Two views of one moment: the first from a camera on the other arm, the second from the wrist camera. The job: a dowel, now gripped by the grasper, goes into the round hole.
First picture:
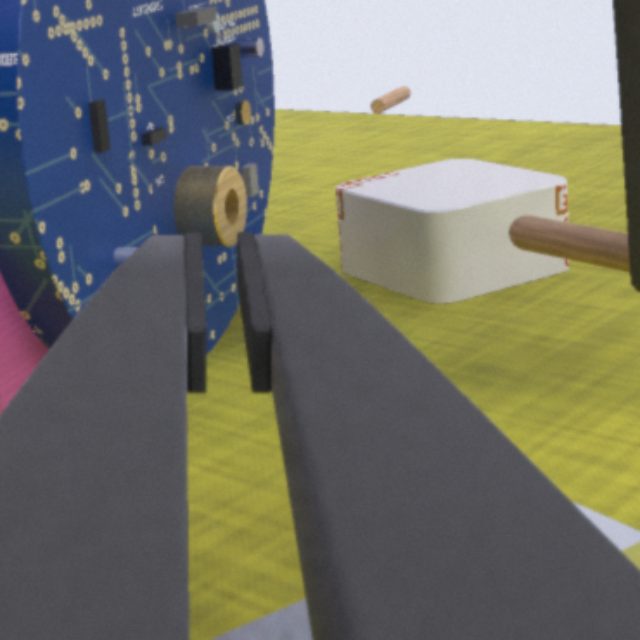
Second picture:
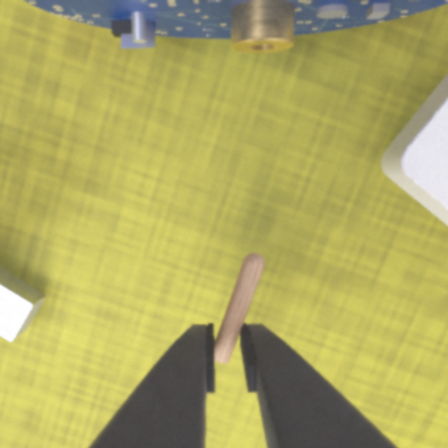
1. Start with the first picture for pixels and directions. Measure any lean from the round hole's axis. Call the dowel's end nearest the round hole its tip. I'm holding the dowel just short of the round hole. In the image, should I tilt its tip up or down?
Down
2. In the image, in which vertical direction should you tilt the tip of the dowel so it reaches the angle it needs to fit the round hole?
Down
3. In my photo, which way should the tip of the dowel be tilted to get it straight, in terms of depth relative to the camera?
Toward the camera
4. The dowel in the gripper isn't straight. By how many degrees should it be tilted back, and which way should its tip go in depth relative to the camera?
17°, tip toward the camera
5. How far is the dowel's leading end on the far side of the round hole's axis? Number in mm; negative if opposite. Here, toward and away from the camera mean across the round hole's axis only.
0
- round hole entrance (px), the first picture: (232, 206)
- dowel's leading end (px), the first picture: (511, 229)
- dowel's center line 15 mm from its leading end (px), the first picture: (589, 245)
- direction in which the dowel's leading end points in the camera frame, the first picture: [-0.71, -0.17, 0.68]
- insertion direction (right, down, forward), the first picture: [-0.89, -0.01, 0.45]
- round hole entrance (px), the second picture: (262, 47)
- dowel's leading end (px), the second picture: (257, 253)
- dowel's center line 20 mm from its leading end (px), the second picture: (235, 314)
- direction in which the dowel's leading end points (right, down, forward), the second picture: [0.30, -0.89, -0.33]
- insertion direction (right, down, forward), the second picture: [-0.02, -0.97, -0.25]
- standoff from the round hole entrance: 55 mm
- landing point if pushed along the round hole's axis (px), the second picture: (259, 50)
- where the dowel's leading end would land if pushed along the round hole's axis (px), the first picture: (232, 225)
